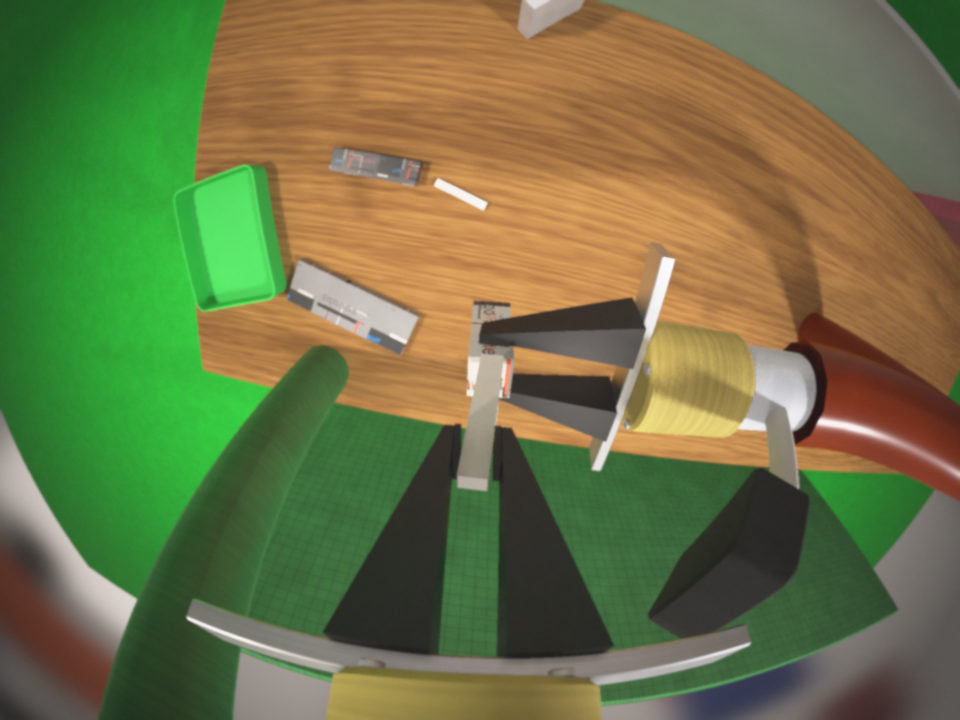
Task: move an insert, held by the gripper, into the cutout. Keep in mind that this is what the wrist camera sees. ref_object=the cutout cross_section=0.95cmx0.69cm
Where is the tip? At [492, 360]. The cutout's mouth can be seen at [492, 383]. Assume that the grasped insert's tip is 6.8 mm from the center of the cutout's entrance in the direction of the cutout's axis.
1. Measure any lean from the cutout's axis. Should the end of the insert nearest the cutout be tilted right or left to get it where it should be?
left
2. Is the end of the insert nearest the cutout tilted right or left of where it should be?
right
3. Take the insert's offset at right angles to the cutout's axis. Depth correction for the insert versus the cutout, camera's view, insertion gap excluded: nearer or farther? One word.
farther
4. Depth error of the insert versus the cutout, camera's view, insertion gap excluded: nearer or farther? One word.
nearer
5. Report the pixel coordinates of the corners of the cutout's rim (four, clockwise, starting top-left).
[482, 377], [503, 378], [501, 390], [481, 389]
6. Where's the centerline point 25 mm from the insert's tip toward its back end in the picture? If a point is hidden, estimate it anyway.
[485, 401]
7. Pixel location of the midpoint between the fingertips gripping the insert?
[477, 435]
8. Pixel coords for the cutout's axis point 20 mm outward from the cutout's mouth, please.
[491, 414]
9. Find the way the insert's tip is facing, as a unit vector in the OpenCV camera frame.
[0.12, -0.59, 0.80]
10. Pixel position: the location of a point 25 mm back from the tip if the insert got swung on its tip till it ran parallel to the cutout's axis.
[491, 401]
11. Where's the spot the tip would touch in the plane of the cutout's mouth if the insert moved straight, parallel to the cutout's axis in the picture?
[492, 351]
